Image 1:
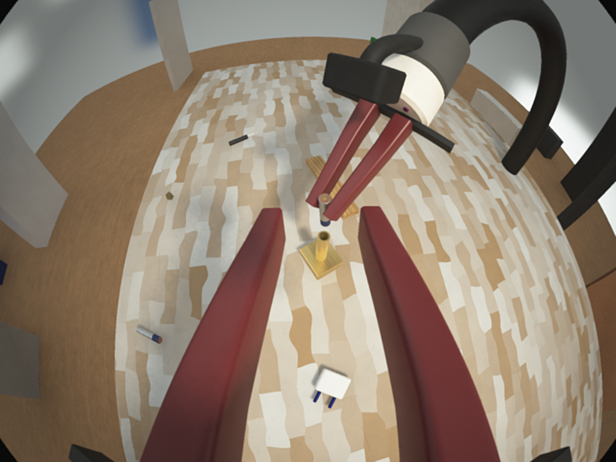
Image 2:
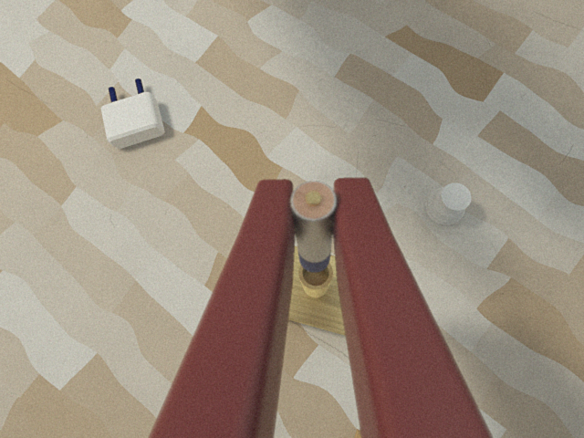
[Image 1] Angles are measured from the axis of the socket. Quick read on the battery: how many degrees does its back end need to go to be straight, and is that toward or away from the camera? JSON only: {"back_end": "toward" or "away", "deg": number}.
{"back_end": "away", "deg": 7}

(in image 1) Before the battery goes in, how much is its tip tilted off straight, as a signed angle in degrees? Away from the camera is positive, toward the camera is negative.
+7°

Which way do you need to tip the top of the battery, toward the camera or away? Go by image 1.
away

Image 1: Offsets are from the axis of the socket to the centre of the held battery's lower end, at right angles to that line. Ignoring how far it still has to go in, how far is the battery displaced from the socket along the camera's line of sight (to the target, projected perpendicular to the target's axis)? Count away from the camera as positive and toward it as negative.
-1.3 mm

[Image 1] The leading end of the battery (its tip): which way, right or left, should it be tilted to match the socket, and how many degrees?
Left, 5°

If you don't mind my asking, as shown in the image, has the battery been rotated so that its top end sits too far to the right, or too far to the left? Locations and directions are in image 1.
Its top end sits 5° too far to the left.

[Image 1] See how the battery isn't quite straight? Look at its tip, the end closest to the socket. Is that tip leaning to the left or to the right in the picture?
Right
